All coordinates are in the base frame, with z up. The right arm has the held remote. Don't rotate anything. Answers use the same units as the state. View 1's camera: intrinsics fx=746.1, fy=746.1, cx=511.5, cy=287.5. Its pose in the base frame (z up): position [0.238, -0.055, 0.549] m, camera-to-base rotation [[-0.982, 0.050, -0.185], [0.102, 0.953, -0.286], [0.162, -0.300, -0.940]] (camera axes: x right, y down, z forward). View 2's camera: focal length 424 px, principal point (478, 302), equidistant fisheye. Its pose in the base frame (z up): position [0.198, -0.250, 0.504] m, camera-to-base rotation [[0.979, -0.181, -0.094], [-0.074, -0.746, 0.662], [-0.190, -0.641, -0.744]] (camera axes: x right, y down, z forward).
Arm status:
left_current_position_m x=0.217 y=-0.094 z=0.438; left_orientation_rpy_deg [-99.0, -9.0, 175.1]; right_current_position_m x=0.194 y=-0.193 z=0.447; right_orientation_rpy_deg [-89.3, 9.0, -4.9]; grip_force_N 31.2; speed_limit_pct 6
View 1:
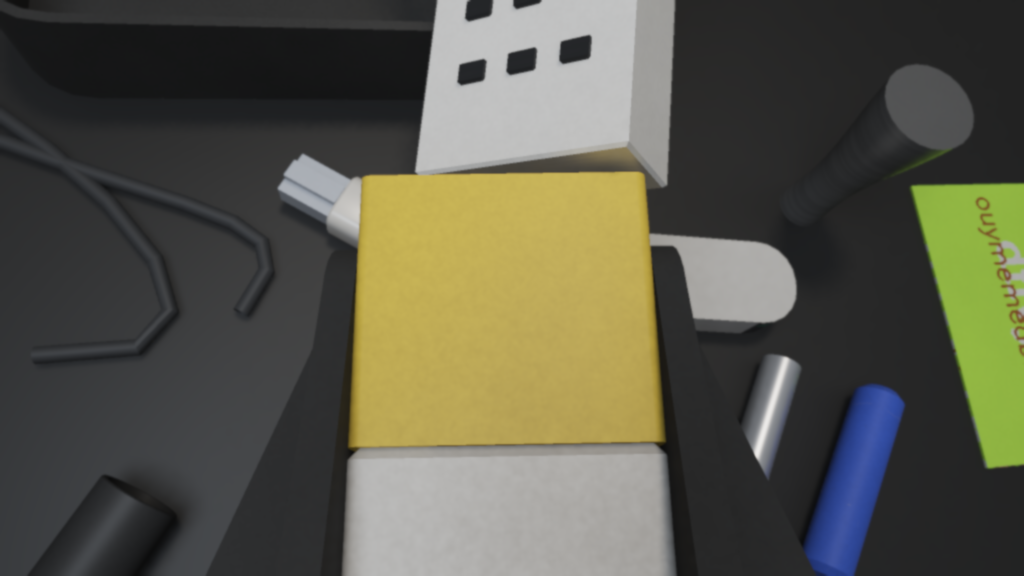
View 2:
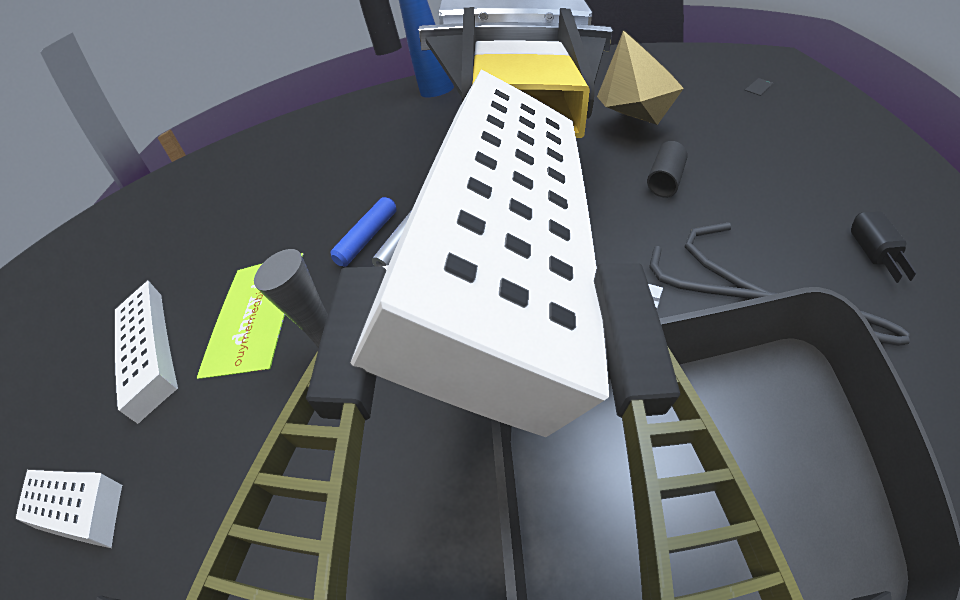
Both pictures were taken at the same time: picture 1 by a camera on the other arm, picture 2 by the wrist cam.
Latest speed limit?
6%

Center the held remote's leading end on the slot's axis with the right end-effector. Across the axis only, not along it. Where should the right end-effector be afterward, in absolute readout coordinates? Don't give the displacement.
x=0.200 y=-0.193 z=0.445
